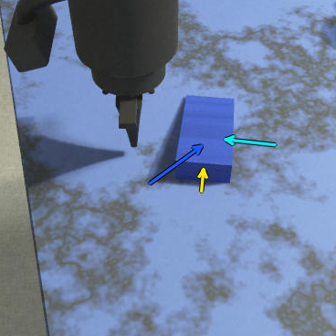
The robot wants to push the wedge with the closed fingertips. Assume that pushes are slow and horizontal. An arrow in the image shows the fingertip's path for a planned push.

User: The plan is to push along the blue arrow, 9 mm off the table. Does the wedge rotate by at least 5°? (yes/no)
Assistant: yes
